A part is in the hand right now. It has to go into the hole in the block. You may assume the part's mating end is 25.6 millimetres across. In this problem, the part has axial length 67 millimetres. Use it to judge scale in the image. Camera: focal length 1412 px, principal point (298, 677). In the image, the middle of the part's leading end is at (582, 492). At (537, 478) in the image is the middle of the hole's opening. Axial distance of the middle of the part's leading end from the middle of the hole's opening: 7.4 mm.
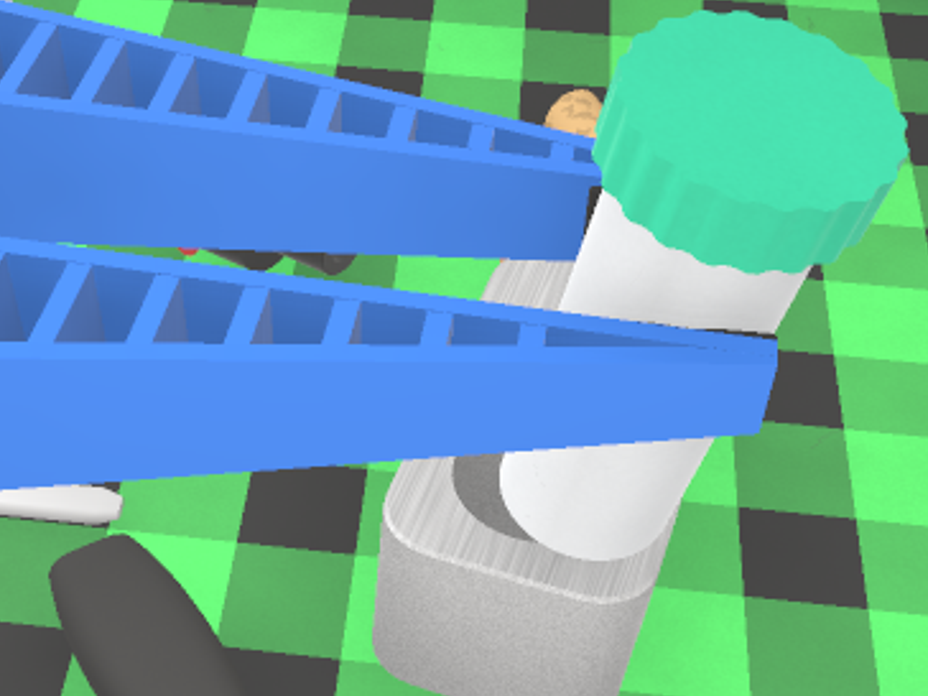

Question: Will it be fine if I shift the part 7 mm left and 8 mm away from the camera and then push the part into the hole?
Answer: Not yet. Swing the part's top 7° left and 4° away from the camera, pivoting on its bottom. Then make that move, and slide it straight in.
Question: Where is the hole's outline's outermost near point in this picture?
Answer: (522, 540)
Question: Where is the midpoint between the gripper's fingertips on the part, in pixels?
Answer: (767, 301)
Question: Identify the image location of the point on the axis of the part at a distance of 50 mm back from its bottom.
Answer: (703, 232)
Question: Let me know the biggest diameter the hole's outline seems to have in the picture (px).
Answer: 173 px
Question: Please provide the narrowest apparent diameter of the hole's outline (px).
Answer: 122 px
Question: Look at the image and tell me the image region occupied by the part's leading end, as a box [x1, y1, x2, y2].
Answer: [506, 432, 658, 557]
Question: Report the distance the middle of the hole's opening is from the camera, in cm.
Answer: 22.5 cm
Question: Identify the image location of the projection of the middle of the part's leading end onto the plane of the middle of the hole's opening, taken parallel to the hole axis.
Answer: (574, 526)
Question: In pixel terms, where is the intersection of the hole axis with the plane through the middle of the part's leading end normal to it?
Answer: (544, 444)
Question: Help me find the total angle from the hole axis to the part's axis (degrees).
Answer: 8°
